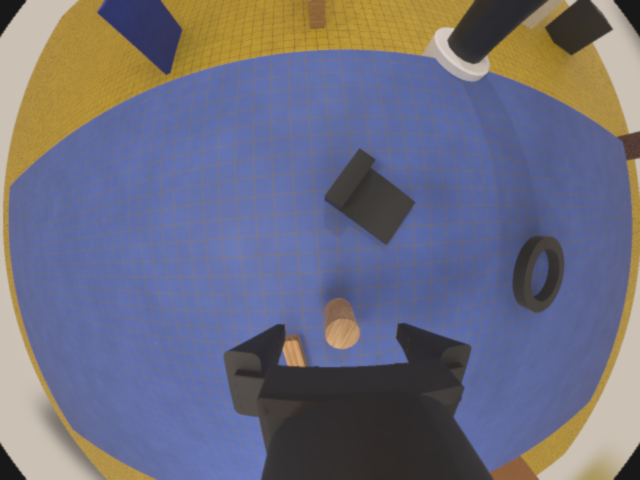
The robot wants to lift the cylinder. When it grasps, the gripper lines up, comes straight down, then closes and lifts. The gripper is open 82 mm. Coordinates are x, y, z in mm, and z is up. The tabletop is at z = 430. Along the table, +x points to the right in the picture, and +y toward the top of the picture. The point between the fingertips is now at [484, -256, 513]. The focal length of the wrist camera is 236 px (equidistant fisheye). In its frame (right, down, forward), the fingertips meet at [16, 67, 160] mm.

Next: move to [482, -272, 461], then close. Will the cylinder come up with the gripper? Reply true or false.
true

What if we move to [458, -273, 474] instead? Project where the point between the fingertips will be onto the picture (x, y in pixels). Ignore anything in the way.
[309, 330]

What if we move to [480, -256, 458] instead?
[333, 307]

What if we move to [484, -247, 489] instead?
[340, 310]

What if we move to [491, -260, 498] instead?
[350, 329]
